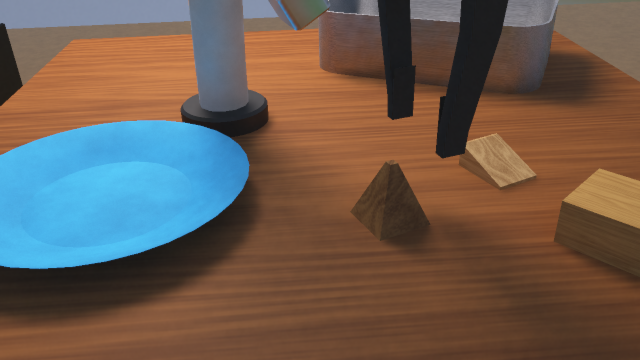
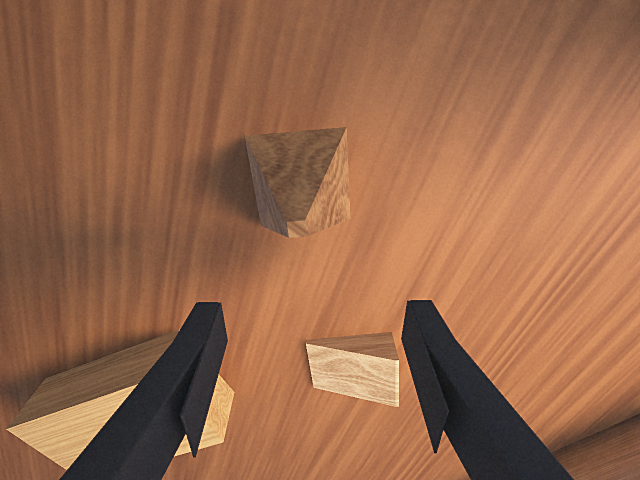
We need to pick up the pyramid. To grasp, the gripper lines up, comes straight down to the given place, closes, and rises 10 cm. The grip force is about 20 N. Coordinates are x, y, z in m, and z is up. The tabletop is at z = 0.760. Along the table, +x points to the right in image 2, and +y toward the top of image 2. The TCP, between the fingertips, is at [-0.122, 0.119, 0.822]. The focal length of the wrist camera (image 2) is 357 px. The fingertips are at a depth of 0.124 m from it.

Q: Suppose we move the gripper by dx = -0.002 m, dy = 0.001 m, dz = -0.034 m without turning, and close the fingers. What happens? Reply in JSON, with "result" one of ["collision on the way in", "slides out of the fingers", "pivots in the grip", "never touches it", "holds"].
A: {"result": "never touches it"}
